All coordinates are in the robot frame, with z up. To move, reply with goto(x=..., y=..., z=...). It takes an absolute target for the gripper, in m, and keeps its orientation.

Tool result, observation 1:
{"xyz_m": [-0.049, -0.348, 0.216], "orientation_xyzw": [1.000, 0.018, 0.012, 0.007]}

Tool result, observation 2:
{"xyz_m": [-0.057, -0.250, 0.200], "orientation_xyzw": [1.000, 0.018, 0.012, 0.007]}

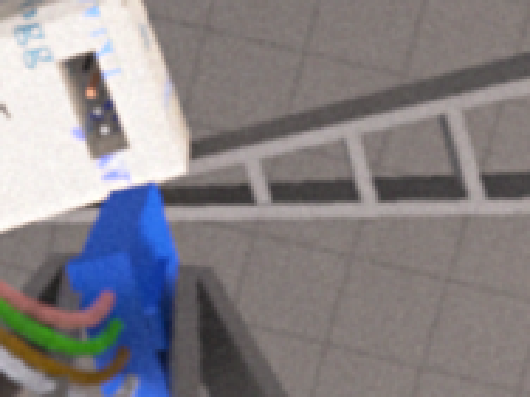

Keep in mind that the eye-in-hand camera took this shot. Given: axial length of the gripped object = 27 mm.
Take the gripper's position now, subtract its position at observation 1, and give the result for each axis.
[-0.008, 0.098, -0.016]
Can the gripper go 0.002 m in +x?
goto(x=-0.055, y=-0.250, z=0.200)
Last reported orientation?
[1.000, 0.018, 0.012, 0.007]
